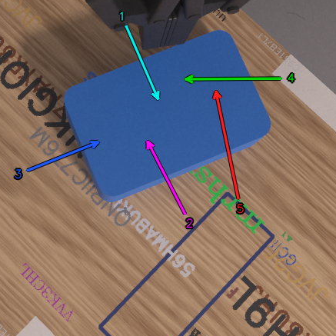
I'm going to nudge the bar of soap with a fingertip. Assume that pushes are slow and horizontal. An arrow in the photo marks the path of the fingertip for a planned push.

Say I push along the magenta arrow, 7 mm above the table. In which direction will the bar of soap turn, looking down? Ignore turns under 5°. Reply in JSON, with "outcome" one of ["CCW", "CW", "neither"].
{"outcome": "CW"}
